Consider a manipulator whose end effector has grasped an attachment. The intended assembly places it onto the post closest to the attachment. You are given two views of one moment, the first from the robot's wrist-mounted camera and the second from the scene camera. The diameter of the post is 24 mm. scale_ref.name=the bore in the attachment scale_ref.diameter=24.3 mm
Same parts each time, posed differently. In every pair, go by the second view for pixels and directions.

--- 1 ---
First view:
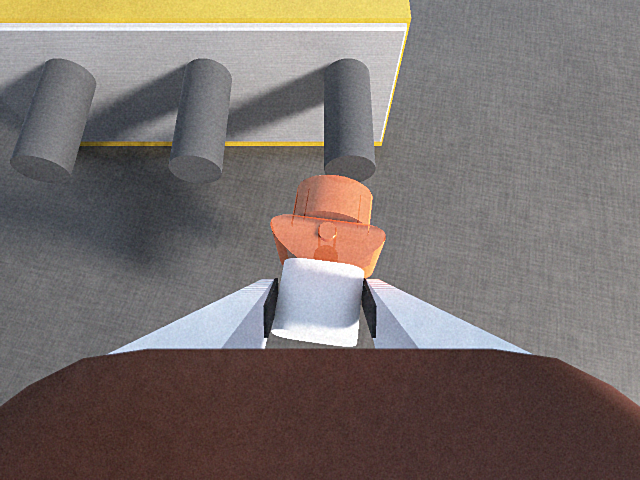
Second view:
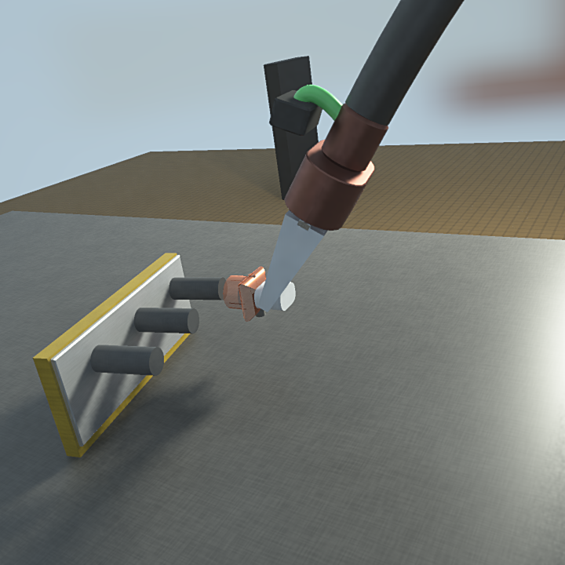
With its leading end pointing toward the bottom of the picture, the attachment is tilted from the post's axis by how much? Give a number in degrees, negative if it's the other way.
-4

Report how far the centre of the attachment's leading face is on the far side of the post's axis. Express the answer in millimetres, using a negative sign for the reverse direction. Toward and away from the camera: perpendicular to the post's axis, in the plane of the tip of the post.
-6.6
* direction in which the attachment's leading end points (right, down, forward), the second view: [-0.90, -0.06, 0.44]

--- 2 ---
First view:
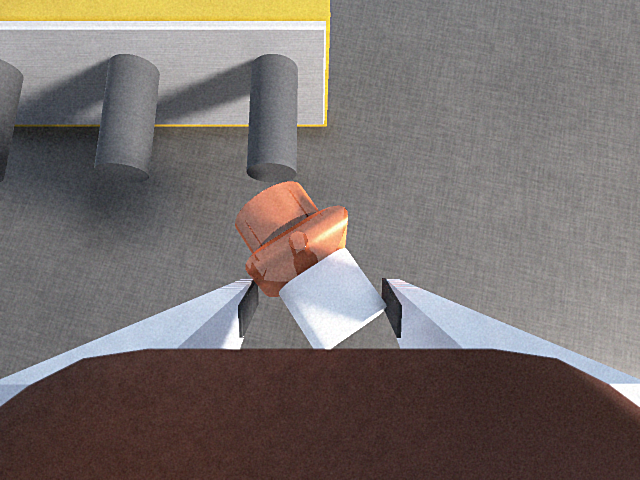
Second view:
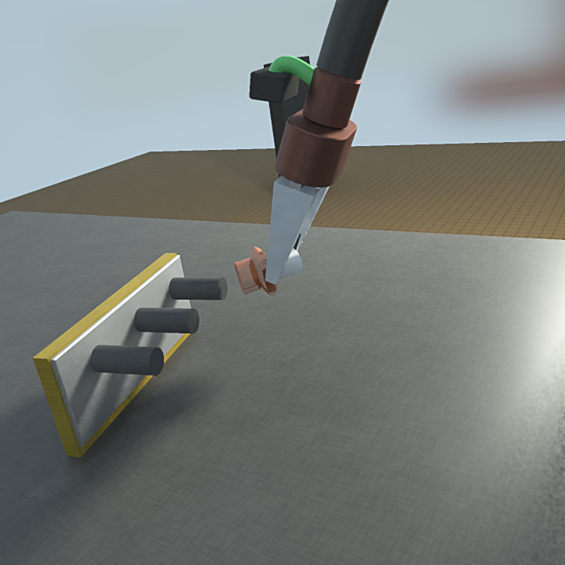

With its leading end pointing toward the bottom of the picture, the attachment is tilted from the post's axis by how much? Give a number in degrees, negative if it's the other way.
18

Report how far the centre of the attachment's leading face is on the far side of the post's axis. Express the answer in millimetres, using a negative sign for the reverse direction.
-4.1
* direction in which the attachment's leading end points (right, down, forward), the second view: [-0.93, 0.31, -0.17]

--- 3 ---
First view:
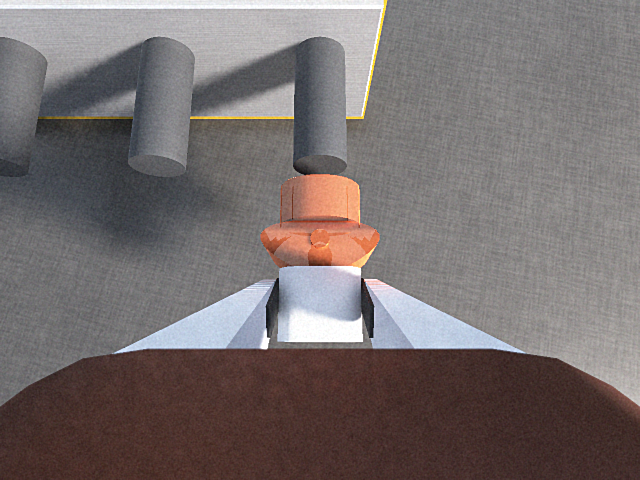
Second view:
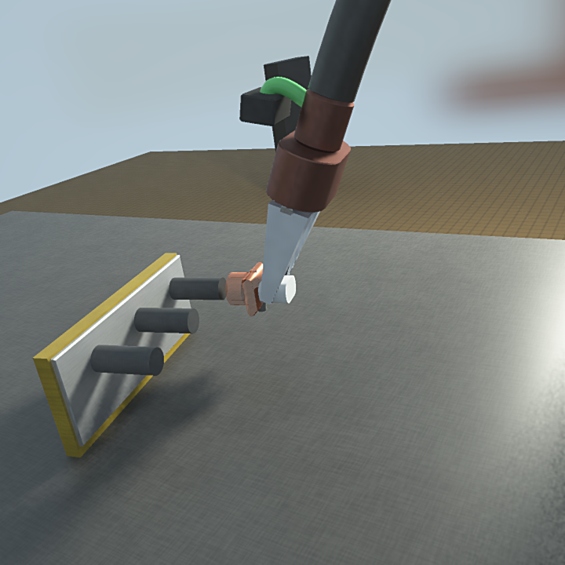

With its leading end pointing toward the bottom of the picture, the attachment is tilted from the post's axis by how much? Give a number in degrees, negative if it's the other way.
0

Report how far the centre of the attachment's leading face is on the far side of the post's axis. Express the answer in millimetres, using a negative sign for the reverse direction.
0.0
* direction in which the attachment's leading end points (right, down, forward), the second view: [-0.95, 0.00, 0.32]

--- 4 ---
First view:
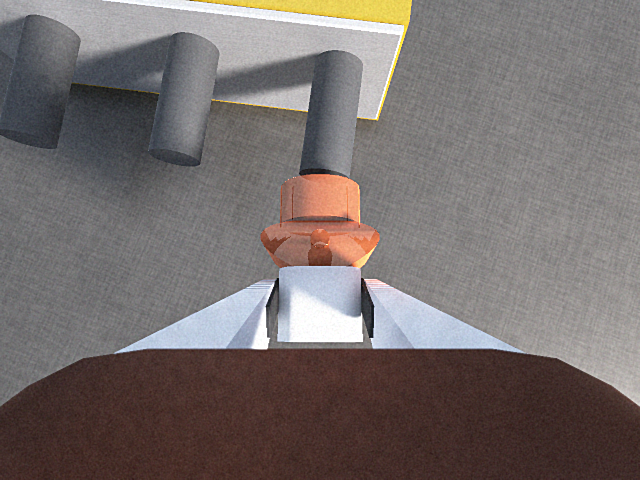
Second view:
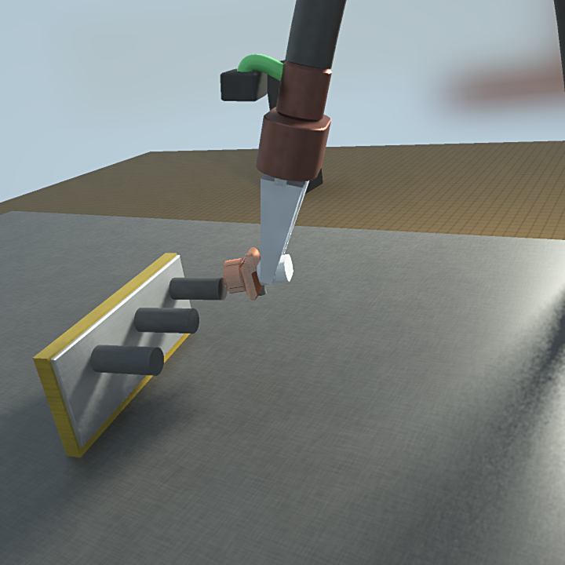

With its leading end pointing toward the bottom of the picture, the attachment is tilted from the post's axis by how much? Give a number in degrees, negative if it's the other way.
8

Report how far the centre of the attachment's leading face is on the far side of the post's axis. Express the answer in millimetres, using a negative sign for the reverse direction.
-6.2
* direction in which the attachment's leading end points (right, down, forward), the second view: [-0.96, 0.15, 0.25]

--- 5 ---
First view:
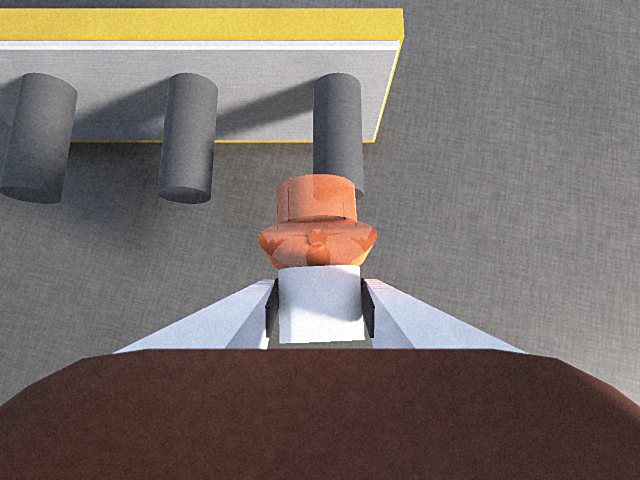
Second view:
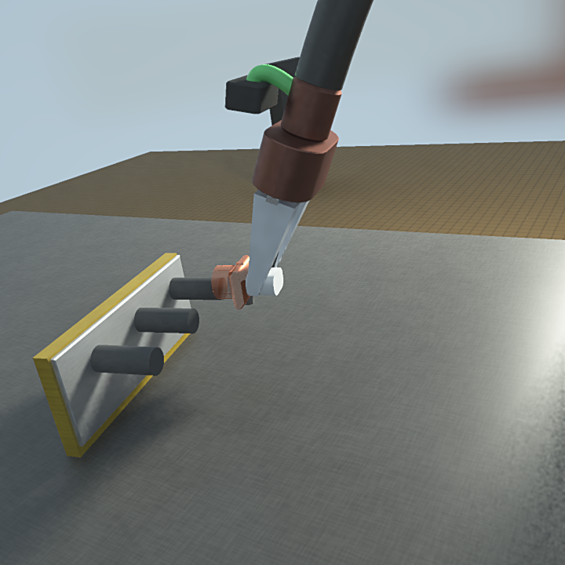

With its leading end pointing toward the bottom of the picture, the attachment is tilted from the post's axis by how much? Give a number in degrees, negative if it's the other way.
1

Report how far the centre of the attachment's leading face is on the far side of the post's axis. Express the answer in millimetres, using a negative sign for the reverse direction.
-14.9
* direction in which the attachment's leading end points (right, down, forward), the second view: [-0.96, 0.01, 0.28]

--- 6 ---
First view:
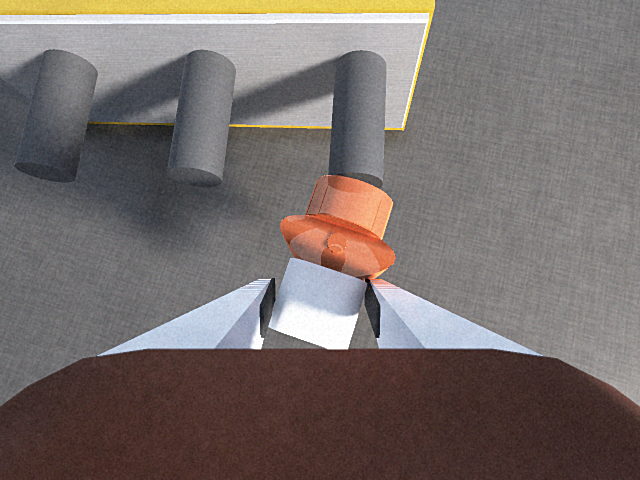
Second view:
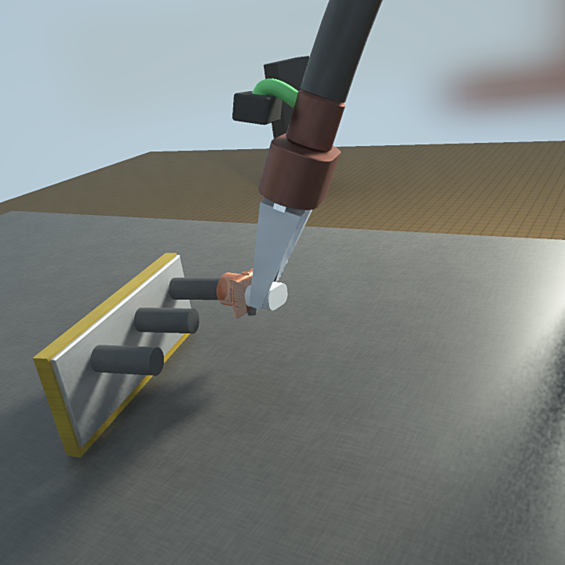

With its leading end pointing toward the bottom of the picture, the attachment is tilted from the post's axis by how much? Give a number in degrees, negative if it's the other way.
-7

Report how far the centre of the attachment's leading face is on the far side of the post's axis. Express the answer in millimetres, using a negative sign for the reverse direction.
0.0
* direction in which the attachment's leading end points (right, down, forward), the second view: [-0.84, -0.12, 0.53]
